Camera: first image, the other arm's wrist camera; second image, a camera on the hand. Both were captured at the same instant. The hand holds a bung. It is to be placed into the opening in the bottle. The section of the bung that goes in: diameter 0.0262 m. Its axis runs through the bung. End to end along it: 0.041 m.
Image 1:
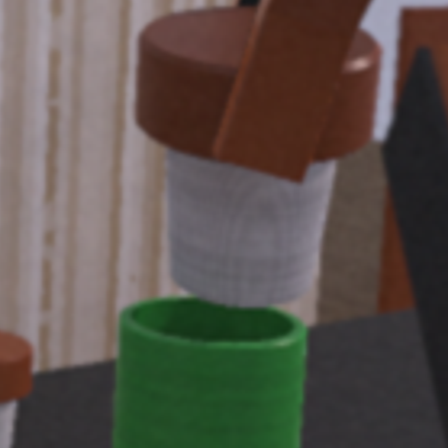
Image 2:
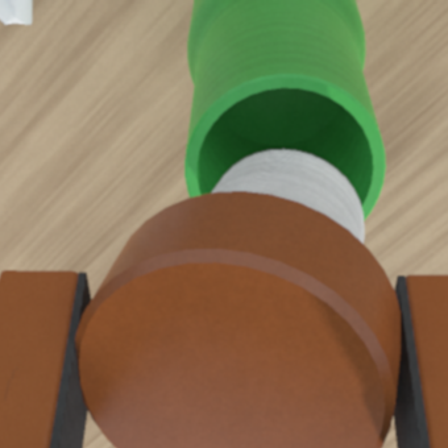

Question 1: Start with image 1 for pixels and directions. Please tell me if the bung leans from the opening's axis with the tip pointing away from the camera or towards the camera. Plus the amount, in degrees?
11 degrees away
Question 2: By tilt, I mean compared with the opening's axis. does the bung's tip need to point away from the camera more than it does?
no
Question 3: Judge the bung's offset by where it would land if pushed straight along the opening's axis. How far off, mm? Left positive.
-4 mm
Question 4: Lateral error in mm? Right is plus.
4 mm
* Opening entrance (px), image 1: (211, 319)
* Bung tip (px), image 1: (240, 275)
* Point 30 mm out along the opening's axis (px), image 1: (222, 139)
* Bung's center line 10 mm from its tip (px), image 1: (244, 219)
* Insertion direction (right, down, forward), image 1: [-0.02, 0.98, 0.17]
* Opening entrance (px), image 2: (284, 173)
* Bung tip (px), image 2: (286, 222)
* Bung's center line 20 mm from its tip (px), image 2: (261, 296)
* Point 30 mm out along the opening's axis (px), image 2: (292, 281)
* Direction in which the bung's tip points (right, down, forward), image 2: [0.20, -0.59, 0.78]
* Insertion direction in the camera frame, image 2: [0.01, -0.60, 0.80]
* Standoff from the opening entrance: 8 mm
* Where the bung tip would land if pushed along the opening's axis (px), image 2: (284, 198)
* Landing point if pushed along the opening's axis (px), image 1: (237, 320)
